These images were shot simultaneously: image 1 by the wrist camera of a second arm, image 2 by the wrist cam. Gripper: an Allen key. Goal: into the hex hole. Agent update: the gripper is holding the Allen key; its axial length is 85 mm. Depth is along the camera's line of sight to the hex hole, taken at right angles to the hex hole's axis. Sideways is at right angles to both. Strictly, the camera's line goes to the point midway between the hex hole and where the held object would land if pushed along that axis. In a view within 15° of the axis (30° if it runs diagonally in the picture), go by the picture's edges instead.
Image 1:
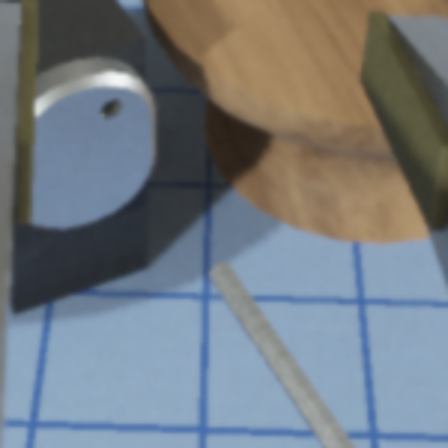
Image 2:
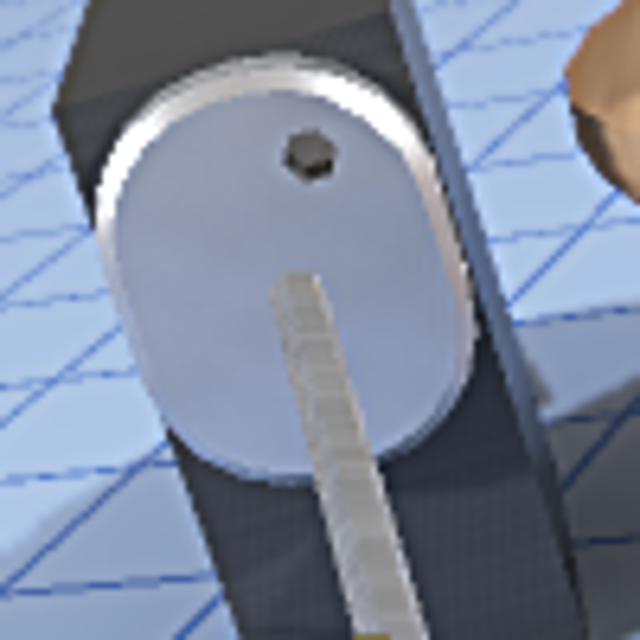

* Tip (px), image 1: (217, 269)
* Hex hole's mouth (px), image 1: (111, 109)
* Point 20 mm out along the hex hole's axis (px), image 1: (161, 188)
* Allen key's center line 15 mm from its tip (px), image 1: (274, 352)
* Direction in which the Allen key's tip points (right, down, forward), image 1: [-0.49, -0.62, 0.62]
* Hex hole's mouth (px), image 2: (310, 156)
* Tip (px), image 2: (296, 292)
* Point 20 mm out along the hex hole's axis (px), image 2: (307, 231)
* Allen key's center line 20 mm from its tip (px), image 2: (333, 427)
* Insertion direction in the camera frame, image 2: [-0.09, -0.38, 0.92]
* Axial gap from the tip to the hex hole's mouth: 39.5 mm
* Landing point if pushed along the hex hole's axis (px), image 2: (302, 134)
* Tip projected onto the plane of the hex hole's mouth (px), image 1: (111, 101)
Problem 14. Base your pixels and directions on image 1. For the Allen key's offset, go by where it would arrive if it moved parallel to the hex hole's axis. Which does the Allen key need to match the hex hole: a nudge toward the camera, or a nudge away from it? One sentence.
It needs a nudge away from the camera.
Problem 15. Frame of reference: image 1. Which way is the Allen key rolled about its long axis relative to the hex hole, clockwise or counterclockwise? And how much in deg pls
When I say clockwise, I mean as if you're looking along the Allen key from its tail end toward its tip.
Can't tell exactly from this view: probably between 27.0 degrees clockwise and 4.0 degrees counterclockwise. A closer look or another angle would help.
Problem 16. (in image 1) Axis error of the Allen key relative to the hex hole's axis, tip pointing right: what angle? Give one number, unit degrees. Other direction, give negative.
-1.7
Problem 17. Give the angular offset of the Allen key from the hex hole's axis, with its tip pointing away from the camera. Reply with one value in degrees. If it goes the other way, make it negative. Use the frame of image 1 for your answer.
-8.8
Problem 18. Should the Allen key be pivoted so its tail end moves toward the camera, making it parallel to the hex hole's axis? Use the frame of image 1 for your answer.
Yes
